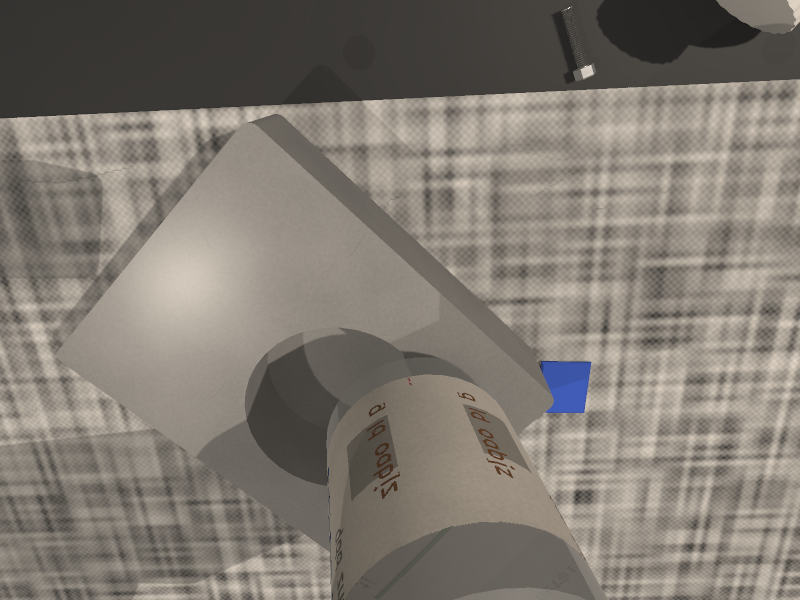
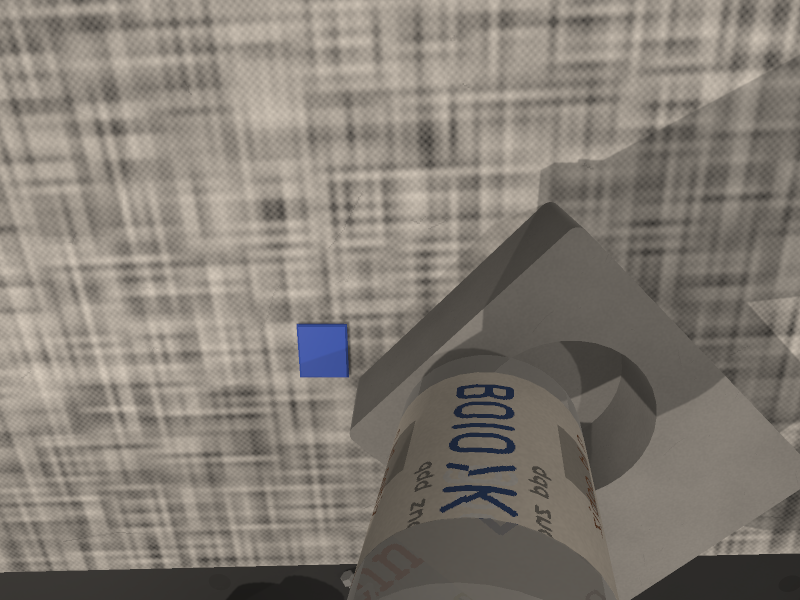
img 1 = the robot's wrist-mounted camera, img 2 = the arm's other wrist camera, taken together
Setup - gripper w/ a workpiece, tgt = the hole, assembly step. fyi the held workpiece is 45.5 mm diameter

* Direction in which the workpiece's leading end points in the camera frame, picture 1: [-0.14, -0.37, 0.92]
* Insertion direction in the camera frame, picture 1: [0.01, -0.37, 0.93]
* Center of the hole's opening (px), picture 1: x=337, y=412
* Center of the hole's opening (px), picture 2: x=562, y=424
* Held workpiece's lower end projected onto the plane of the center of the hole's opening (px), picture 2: x=486, y=417
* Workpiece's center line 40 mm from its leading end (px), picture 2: x=484, y=547
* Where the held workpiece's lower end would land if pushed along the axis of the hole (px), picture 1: x=414, y=419
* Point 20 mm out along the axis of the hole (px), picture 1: x=327, y=459
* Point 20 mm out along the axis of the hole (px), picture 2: x=583, y=472
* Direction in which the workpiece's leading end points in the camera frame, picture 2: [0.17, -0.37, 0.92]
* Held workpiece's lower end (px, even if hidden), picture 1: x=414, y=431
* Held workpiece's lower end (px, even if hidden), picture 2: x=488, y=429
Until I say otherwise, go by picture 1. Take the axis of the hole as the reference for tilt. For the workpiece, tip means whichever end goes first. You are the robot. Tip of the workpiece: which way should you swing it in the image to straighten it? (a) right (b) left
a
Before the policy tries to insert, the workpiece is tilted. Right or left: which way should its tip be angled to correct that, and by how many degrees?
Right, 9 degrees
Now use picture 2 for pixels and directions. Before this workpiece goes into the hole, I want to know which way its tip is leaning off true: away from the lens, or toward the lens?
Away from the lens
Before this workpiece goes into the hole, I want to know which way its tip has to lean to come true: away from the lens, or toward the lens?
Toward the lens
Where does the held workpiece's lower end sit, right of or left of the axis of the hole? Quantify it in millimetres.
Left, 18.7 mm
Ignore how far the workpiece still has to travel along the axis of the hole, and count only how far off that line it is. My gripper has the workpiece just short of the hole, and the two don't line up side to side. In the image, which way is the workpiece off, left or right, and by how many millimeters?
Left, 18.7 mm
